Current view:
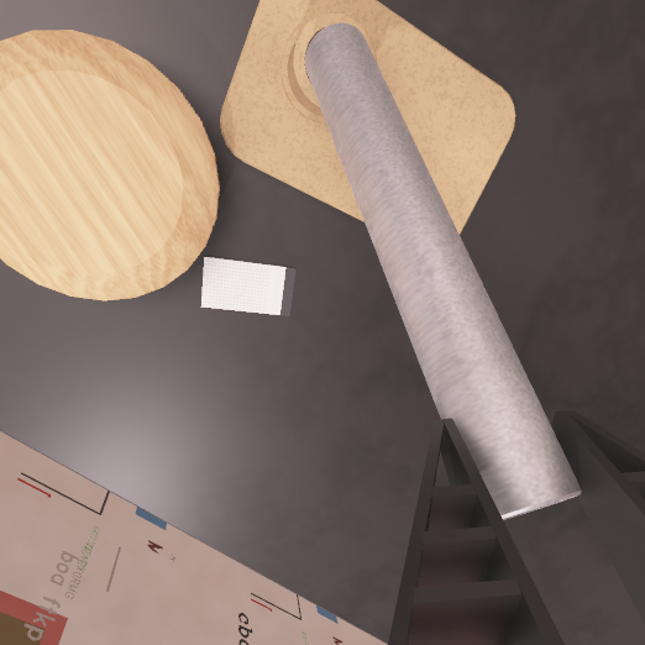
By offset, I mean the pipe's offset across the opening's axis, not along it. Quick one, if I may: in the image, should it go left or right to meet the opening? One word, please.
right
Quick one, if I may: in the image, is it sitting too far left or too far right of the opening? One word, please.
left
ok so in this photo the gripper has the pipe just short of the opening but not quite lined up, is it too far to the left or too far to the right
too far to the left
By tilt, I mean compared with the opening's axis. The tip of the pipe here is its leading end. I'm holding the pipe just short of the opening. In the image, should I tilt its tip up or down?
Down
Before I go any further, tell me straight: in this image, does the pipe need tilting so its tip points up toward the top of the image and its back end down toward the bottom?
No
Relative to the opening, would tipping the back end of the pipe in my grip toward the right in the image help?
No
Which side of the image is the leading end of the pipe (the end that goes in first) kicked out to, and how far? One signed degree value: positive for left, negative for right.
7°
